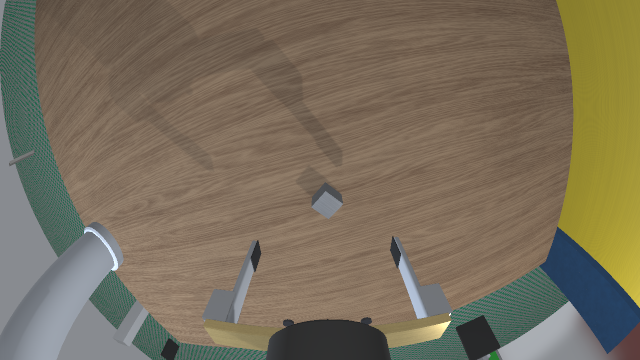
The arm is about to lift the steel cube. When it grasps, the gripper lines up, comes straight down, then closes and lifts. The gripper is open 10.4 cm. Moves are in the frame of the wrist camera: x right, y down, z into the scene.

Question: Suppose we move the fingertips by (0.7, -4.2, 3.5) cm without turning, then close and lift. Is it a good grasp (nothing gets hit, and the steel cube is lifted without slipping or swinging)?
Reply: No.

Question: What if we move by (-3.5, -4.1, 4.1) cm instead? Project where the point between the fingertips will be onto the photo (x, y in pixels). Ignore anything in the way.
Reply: (286, 190)

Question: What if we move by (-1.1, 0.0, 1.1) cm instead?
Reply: (311, 242)

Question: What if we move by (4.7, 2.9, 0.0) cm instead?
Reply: (382, 278)

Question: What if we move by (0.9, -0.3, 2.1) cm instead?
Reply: (335, 235)

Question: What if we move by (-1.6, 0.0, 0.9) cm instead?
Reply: (305, 243)

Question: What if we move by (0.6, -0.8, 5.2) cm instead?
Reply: (330, 223)

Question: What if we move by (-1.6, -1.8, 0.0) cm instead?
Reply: (304, 224)
